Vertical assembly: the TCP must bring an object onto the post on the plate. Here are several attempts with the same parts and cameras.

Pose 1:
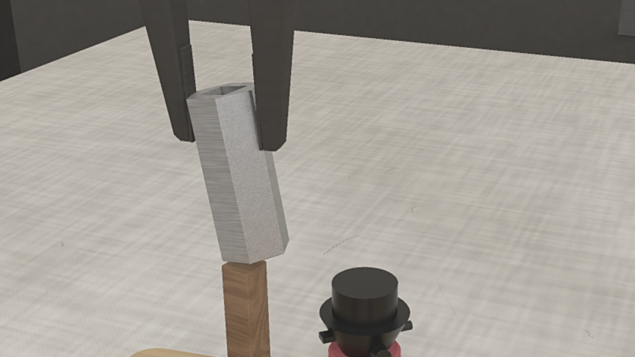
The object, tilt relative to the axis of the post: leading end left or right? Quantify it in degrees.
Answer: 8° right
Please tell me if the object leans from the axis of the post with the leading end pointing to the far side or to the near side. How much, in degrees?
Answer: 7° to the near side
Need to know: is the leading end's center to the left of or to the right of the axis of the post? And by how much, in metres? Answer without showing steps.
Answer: 0.004 m right
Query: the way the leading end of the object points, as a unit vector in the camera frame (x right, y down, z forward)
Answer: [0.16, 0.93, 0.32]

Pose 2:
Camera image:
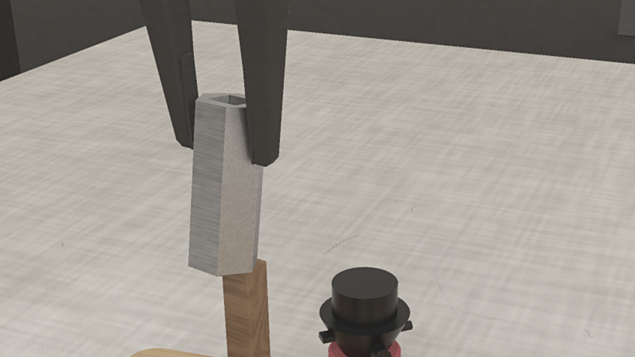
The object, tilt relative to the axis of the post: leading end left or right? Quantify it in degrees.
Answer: 6° left
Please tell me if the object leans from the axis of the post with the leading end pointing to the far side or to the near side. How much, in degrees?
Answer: 6° to the near side
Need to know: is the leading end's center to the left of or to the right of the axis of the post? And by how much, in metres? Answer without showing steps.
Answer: 0.006 m left
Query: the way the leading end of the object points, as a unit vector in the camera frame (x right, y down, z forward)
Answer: [-0.10, 0.95, 0.30]

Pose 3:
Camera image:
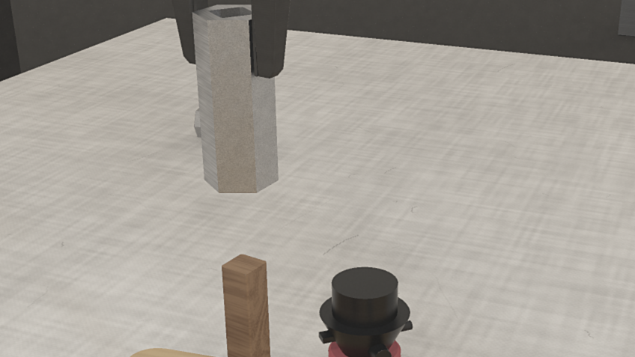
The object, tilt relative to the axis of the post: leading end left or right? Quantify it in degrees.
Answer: 0°
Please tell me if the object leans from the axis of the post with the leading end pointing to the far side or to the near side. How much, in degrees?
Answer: 0°
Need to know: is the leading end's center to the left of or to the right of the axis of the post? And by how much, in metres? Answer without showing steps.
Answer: 0.001 m right
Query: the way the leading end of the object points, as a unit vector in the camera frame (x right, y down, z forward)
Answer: [0.00, 0.91, 0.41]

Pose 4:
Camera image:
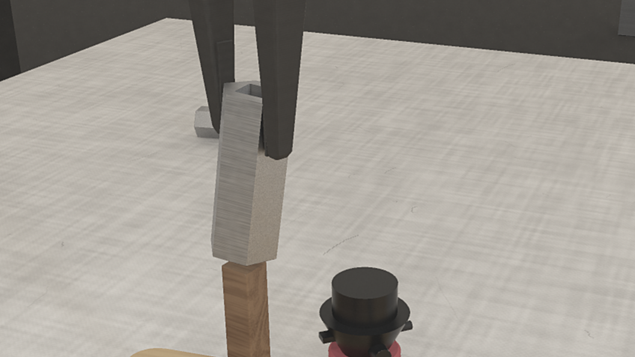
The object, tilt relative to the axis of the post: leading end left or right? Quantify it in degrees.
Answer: 8° left
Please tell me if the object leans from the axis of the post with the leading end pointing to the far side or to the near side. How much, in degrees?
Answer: 0°
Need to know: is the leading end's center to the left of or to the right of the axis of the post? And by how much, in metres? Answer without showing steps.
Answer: 0.000 m
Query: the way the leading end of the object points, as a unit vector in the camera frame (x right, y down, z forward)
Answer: [-0.14, 0.91, 0.39]

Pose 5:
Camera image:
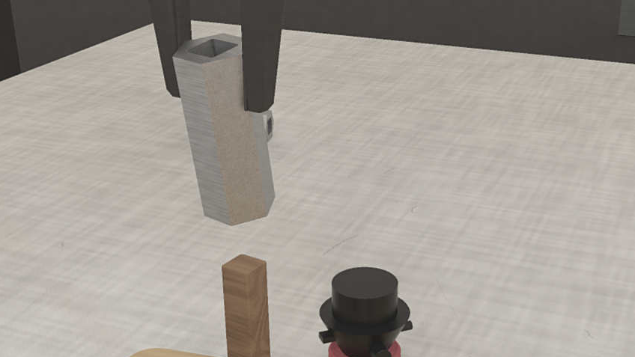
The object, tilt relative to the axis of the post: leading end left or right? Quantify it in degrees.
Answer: 6° right
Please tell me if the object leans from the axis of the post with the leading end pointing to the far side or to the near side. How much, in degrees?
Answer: 6° to the far side
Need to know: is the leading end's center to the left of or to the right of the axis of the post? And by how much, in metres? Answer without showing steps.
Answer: 0.000 m
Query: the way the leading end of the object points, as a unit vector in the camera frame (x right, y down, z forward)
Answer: [0.08, 0.85, 0.52]

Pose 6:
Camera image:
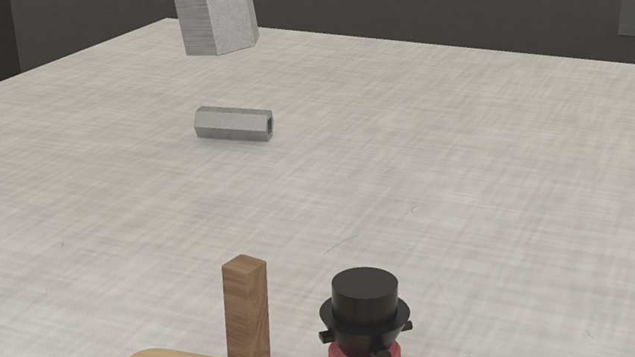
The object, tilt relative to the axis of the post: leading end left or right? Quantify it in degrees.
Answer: 8° right
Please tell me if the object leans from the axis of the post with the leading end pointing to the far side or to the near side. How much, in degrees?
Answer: 2° to the near side
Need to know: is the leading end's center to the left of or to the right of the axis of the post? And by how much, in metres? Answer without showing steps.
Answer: 0.002 m left
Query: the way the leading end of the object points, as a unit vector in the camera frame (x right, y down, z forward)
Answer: [0.14, 0.91, 0.40]

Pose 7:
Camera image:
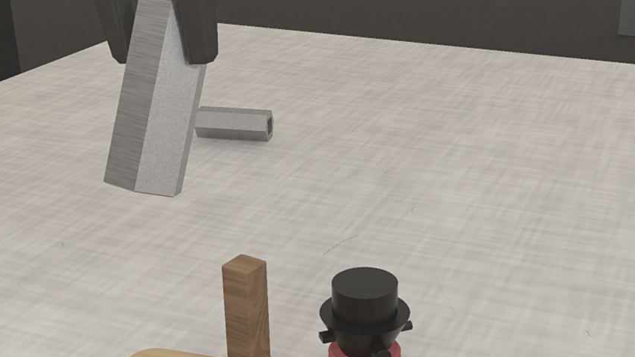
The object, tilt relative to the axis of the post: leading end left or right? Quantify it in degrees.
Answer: 16° left
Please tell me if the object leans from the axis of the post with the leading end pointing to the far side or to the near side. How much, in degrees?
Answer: 15° to the near side
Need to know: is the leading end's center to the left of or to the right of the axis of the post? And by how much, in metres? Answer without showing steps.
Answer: 0.025 m left
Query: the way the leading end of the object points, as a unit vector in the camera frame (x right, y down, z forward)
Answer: [-0.22, 0.97, 0.11]

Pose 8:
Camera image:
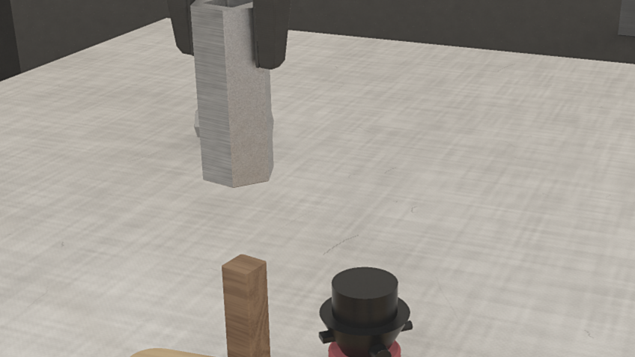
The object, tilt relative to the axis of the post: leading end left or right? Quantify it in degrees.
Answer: 0°
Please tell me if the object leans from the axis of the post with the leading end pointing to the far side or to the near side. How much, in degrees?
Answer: 0°
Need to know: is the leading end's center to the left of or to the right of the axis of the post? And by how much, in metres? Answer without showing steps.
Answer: 0.000 m
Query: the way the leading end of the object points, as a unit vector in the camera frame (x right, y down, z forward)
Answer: [0.00, 0.91, 0.41]
